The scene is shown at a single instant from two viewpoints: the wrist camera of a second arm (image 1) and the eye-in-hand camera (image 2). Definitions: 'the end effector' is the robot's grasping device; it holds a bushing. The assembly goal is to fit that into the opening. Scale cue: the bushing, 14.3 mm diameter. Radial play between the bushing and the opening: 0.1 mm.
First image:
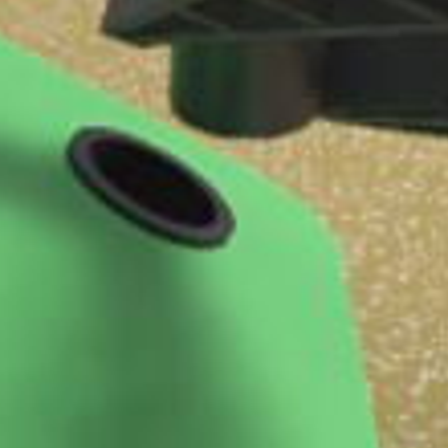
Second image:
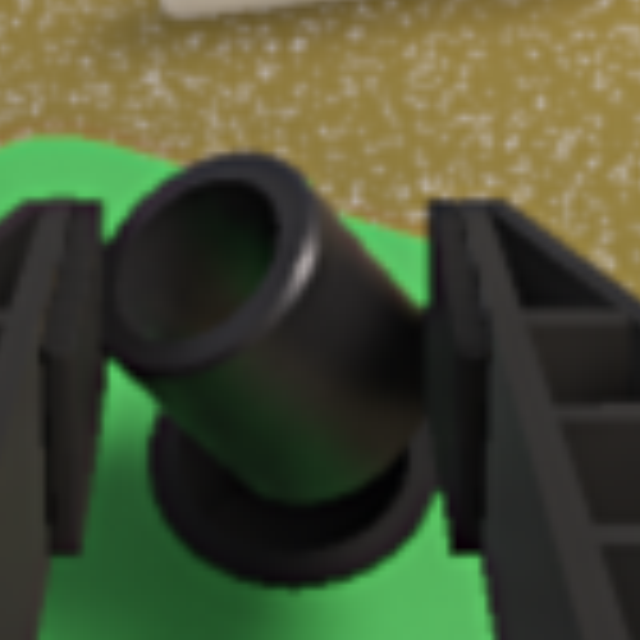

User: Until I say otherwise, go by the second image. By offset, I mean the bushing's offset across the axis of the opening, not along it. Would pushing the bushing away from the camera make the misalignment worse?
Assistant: No
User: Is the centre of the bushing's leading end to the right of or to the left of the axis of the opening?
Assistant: right
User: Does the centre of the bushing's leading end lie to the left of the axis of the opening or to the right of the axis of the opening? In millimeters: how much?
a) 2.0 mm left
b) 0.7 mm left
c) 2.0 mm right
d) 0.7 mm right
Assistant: c
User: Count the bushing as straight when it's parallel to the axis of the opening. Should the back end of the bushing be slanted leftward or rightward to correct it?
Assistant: It should be slanted rightward.
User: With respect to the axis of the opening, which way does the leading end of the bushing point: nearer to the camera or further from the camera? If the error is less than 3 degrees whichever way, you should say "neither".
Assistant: neither
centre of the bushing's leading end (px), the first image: [244, 101]
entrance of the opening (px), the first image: [154, 181]
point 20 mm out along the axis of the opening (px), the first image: [257, 10]
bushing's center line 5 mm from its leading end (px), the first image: [246, 53]
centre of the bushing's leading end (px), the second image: [329, 390]
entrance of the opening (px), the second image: [294, 451]
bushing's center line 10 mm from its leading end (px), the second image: [240, 302]
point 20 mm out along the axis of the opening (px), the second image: [297, 267]
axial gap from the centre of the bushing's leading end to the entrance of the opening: 12.3 mm
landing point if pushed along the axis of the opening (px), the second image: [325, 496]
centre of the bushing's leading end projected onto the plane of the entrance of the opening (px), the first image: [180, 205]
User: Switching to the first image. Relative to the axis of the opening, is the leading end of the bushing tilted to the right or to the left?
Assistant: right
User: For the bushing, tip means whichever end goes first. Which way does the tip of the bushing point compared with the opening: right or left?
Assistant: Right
